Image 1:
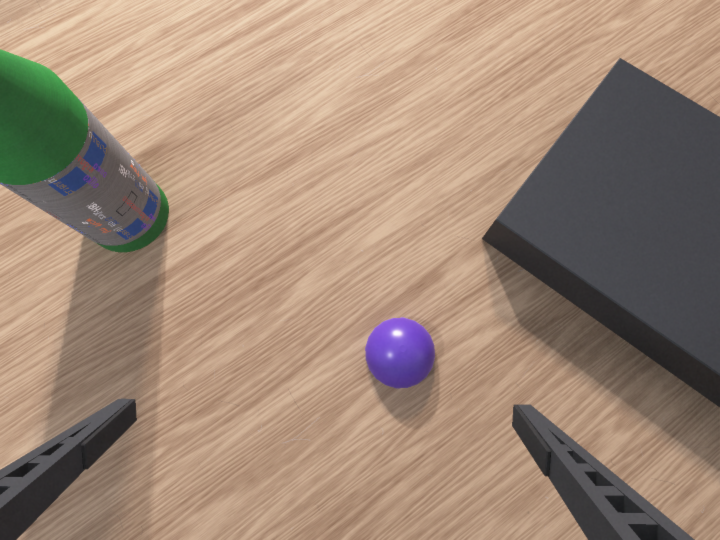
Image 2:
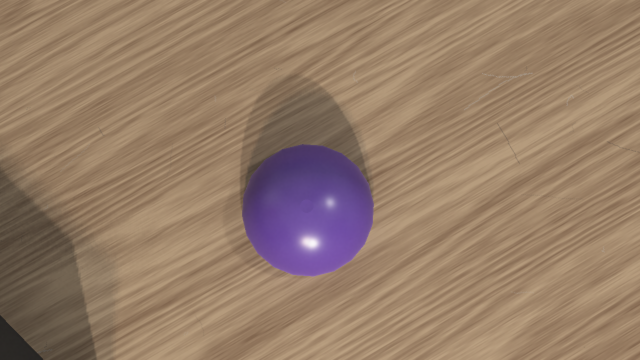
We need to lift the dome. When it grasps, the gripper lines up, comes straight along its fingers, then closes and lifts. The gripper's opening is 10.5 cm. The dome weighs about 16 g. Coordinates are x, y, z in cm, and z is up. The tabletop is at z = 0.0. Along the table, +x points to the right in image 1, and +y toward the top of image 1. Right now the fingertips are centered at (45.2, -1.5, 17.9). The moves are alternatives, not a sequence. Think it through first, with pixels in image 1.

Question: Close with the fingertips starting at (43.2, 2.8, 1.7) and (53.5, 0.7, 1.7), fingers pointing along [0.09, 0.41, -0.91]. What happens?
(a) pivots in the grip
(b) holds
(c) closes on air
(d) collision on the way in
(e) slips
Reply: Open fingertips: (313, 338) and (477, 372)
Their height above the table: 1.7 cm
Way in: clear.
The fingers overlap it by 0.6 cm from their tips.
They meet a corner or a slope.
That's too steep for friction to hold.
Answer: e

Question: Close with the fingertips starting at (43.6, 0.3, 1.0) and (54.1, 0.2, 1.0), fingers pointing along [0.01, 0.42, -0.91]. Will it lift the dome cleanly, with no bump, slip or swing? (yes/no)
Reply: Open fingertips: (319, 379) and (485, 381)
Their height above the table: 1.0 cm
Way in: clear.
The fingers overlap it by 0.4 cm from their tips.
They only catch its edge, so the first finger pushes it aside.
Answer: no
